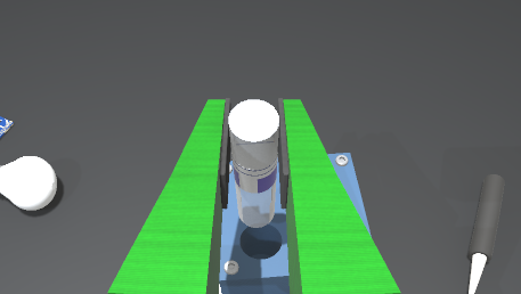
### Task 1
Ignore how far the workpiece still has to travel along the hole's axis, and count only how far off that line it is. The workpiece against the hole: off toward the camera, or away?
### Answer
away
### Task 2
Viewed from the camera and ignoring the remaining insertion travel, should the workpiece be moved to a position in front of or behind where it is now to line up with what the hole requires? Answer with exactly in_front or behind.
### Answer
in_front
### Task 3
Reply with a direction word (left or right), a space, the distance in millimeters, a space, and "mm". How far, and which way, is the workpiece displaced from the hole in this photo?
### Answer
left 2 mm
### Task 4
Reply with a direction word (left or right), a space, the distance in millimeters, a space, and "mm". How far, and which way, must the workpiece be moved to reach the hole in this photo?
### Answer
right 2 mm
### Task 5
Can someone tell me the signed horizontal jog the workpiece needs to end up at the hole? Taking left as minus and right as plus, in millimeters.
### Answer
+2 mm
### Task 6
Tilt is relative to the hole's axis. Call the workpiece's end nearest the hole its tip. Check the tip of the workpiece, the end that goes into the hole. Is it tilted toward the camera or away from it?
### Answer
Away from it
